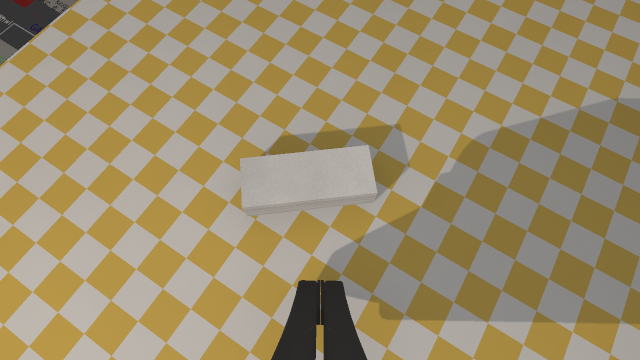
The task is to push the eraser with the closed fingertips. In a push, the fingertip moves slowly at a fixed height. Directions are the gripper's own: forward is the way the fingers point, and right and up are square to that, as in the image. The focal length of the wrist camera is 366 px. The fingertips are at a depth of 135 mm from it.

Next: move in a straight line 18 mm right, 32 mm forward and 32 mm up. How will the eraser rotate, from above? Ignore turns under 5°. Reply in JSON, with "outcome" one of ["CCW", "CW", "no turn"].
{"outcome": "CCW"}

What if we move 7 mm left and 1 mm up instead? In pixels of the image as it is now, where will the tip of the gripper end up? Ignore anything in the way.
[302, 284]

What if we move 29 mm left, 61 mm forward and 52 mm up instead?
[261, 110]

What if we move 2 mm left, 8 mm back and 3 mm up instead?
[313, 295]
